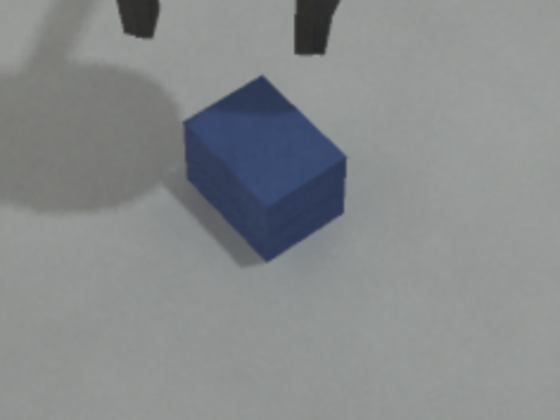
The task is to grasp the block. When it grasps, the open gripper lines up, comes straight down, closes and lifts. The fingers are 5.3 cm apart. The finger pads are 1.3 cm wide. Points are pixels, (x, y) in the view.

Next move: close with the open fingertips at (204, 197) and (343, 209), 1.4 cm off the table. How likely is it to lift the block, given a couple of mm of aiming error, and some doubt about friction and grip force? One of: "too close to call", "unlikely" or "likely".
unlikely
